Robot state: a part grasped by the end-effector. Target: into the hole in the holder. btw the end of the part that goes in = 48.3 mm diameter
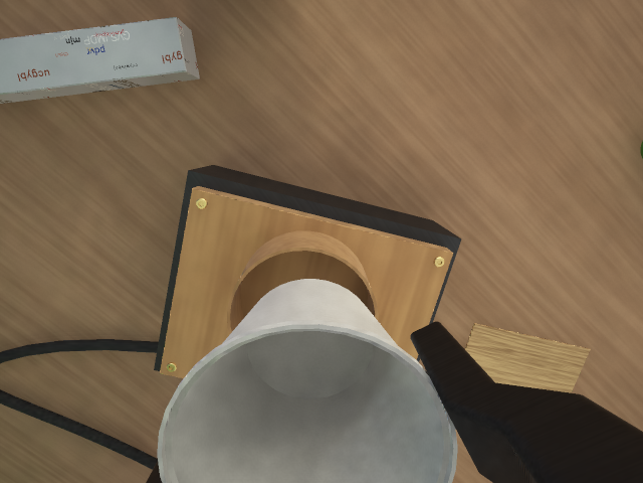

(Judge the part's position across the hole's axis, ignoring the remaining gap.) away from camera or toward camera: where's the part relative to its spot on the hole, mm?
away from camera, 1.2 mm
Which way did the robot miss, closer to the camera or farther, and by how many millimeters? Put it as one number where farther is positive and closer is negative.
+1.2 mm
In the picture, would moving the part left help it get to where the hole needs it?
Yes
